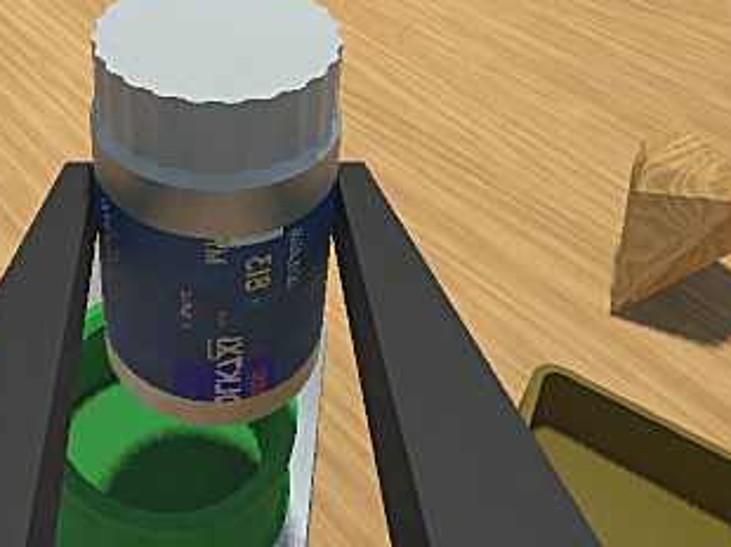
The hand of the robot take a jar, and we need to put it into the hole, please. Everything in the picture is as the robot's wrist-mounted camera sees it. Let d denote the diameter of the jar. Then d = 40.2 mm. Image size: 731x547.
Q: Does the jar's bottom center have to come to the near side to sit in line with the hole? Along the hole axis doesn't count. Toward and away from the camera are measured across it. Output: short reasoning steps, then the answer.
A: Bottom at (212, 334), hole at (166, 393)
Gap along the axis ≈ 23.9 mm
Pushed straight in, it lands at (198, 416)
Its miss has a component of 16.8 px to the near side
Scale that way ≈ 4.43 px/mm
Offset = 16.8 / 4.43 = 3.8 mm
Answer: No

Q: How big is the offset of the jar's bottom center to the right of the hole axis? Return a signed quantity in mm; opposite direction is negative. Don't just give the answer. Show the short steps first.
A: Bottom at (212, 334), hole at (166, 393)
Gap along the axis ≈ 23.9 mm
Pushed straight in, it lands at (198, 416)
Its miss has a component of 34.9 px right
Scale that way ≈ 4.91 px/mm
Offset = 34.9 / 4.91 = 7.1 mm
Answer: 7.1

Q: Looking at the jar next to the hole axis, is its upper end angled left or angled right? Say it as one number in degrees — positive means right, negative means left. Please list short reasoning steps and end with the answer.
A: Bottom at (212, 334)
50 mm back along its center line: (215, 117)
If it were straight, that would be at (249, 120)
The difference has a component of 34.2 px left
At about 6.2 px/mm, that's 34.2 / 6.2 = 5.5 mm
Its upper end leans asin(5.5 / 50) = 6° that way, so its bottom points right
Answer: -6
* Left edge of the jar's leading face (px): (119, 324)
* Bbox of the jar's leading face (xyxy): [117, 262, 308, 422]
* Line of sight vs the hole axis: 37 deg
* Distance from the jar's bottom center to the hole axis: 8.1 mm
